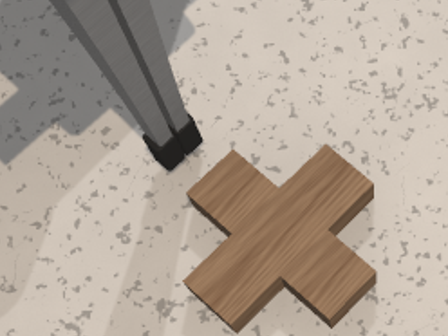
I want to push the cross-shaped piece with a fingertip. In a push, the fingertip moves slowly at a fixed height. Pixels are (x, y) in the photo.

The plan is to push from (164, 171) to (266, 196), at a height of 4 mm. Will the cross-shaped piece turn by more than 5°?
Yes.
